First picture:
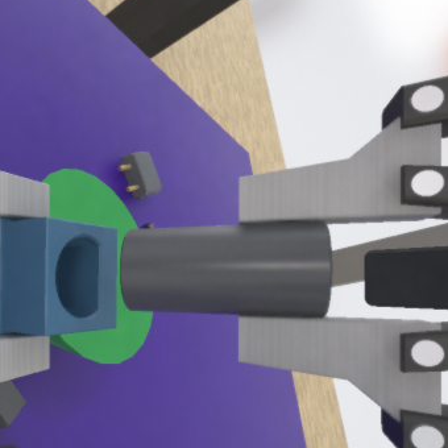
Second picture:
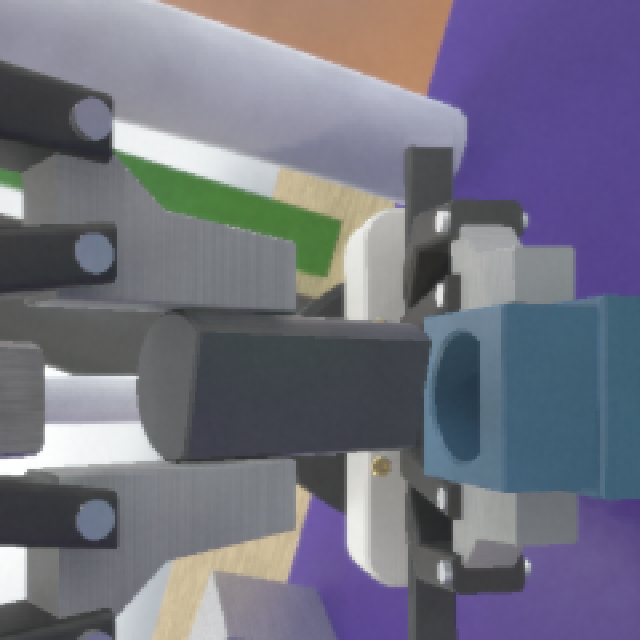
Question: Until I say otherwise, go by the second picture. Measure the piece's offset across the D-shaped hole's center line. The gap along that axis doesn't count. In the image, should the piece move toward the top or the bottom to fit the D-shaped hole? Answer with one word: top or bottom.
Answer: bottom
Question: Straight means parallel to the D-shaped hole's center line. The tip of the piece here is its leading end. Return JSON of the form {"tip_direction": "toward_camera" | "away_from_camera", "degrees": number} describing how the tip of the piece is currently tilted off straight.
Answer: {"tip_direction": "away_from_camera", "degrees": 20}
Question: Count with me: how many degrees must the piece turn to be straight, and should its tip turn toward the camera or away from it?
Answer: 20 degrees, toward the camera.
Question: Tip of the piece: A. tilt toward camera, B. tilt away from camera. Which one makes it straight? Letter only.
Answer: A
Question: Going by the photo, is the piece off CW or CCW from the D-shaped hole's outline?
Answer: It's off 13° CW.
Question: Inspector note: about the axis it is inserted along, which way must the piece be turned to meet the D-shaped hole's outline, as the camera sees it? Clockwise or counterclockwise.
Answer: counterclockwise
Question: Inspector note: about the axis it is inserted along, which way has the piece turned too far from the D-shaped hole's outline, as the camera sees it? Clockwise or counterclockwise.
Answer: clockwise
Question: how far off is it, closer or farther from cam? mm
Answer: closer, 3.1 mm
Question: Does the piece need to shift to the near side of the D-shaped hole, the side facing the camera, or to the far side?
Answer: far
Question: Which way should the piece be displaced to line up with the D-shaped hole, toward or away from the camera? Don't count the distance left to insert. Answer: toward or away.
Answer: away
